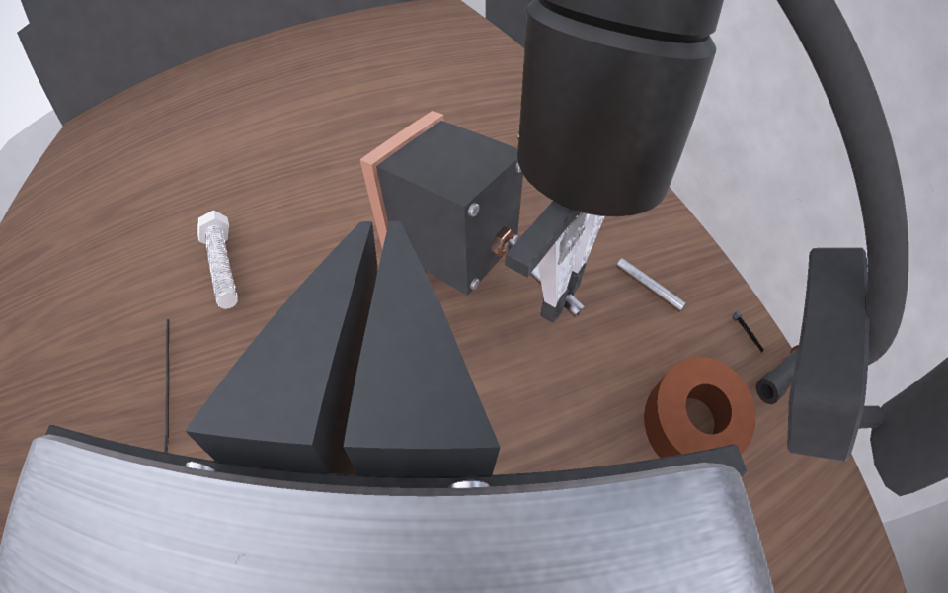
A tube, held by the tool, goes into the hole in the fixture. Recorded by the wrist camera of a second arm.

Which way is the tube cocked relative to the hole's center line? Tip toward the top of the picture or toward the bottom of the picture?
up

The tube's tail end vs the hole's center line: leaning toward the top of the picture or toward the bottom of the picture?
down
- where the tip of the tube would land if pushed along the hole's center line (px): [506, 243]
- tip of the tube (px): [508, 244]
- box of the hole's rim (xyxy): [501, 237, 510, 250]
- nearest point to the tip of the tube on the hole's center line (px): [508, 245]
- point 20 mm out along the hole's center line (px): [537, 260]

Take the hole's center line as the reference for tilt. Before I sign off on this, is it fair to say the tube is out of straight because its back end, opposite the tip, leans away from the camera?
No

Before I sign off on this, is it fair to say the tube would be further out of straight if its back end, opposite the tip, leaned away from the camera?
No
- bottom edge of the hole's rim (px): [502, 250]
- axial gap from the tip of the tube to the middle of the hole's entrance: 1.3 mm
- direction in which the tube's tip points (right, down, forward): [-0.64, -0.67, 0.39]
